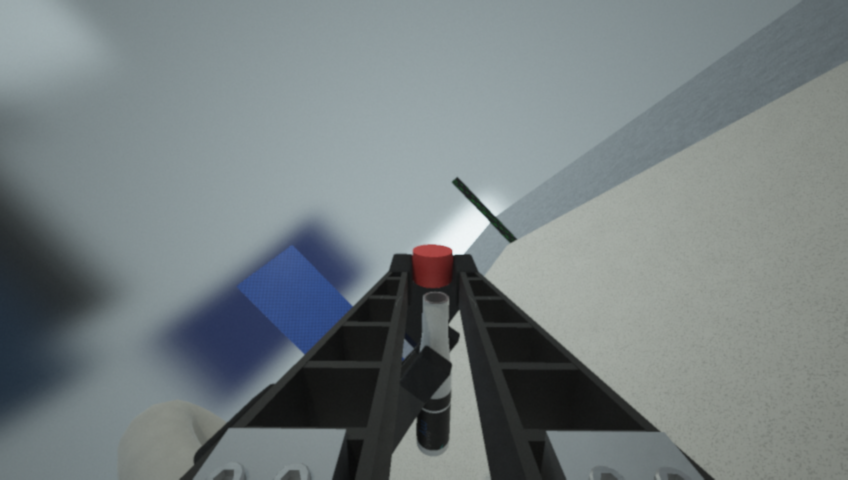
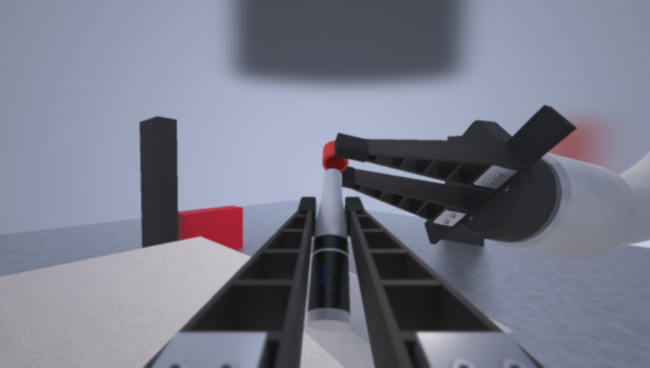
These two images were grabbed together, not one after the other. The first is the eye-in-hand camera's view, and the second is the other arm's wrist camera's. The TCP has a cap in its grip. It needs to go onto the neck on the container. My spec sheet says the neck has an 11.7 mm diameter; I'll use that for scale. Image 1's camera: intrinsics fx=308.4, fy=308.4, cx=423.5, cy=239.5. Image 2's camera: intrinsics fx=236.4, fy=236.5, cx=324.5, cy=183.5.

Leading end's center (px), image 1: (432,279)
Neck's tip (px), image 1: (435,297)
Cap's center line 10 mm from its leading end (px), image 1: (432,257)
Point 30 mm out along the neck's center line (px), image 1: (437,232)
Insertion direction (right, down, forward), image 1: [-0.01, 0.96, 0.29]
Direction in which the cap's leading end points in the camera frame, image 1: [0.00, 0.96, 0.28]
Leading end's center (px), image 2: (335,163)
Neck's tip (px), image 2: (332,175)
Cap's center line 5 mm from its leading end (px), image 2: (335,158)
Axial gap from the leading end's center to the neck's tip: 9.2 mm
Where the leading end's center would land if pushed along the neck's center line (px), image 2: (335,173)
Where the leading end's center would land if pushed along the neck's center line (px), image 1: (432,298)

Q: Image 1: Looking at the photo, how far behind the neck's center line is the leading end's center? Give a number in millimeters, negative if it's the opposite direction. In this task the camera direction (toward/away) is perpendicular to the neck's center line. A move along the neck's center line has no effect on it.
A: -1.3

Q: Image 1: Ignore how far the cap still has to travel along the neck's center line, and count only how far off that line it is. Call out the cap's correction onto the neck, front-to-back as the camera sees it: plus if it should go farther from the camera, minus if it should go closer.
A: +1.3 mm

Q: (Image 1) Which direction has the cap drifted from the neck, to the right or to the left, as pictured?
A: It has drifted to the left.

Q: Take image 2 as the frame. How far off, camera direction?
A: 1.4 mm too close to the camera.

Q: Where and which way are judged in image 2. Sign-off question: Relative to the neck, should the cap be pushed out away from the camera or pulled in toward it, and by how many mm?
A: Out away from the camera, 1.4 mm
